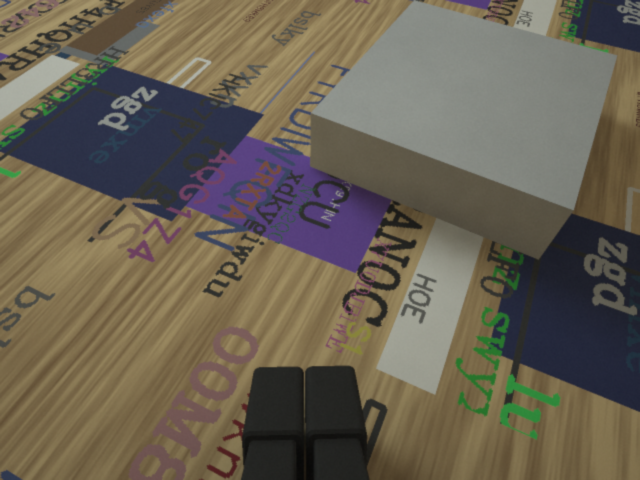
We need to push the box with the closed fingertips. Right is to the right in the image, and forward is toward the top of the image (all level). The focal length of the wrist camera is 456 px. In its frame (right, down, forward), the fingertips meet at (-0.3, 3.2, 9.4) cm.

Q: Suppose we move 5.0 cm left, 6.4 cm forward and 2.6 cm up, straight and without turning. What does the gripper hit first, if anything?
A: Nothing

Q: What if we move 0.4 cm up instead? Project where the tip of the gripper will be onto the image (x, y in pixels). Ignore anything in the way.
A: (304, 388)
